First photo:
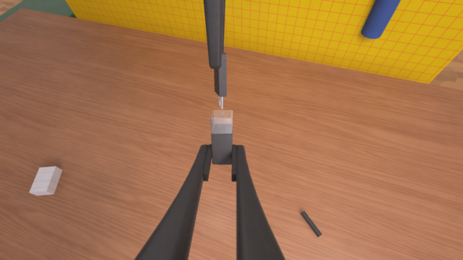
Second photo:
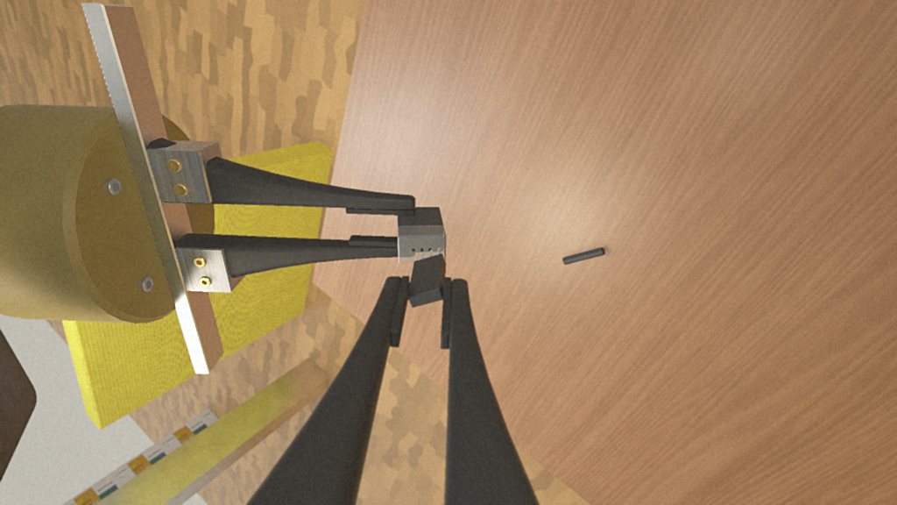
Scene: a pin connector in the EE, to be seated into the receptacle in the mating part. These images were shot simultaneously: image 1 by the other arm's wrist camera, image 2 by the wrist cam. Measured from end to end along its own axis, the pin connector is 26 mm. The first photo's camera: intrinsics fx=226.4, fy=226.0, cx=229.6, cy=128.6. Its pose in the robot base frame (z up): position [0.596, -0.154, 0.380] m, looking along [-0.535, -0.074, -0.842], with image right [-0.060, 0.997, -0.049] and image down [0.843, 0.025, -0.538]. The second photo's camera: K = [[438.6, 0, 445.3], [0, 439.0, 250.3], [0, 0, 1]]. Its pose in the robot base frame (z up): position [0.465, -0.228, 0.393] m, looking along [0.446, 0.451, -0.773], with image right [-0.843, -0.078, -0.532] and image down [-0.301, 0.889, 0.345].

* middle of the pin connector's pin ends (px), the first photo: (220, 106)
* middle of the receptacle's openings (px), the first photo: (222, 113)
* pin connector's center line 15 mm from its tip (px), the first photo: (220, 76)
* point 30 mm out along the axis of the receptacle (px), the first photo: (221, 48)
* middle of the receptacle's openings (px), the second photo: (422, 250)
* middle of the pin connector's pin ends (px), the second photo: (431, 251)
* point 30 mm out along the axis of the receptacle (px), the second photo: (428, 305)
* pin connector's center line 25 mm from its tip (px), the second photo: (425, 297)
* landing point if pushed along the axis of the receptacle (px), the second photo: (430, 247)
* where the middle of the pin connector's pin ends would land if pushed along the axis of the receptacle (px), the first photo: (220, 112)
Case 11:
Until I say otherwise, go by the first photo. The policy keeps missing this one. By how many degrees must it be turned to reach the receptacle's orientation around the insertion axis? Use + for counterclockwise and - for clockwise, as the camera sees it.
-20°
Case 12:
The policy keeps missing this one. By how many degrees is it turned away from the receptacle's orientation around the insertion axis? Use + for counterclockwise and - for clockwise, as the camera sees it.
20°
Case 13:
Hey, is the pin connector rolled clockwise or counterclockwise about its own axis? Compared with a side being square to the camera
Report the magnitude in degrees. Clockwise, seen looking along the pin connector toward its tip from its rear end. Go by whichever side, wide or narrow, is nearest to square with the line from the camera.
Hard to tell from this view: probably between 6° clockwise and 32° counterclockwise. I'd look again from closer, or from another side.
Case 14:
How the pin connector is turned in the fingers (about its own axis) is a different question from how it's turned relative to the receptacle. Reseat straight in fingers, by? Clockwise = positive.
+20°
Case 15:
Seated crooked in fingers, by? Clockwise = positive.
-20°
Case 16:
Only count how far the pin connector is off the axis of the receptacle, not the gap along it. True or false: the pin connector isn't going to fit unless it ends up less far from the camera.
True
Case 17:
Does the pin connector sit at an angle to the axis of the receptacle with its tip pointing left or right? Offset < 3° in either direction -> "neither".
neither
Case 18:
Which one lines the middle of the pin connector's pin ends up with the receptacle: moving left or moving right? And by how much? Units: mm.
right, 0.7 mm
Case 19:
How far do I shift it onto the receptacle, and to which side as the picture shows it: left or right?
0.7 mm to the right
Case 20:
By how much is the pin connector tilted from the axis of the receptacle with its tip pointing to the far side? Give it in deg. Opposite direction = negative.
7
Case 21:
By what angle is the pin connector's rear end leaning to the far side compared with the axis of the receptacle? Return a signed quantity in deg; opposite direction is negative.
-7
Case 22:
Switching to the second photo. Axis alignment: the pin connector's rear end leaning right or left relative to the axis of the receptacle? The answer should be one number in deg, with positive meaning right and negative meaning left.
-7
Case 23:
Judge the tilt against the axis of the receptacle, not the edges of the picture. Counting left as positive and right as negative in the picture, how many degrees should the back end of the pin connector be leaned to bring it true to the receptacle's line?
-7°
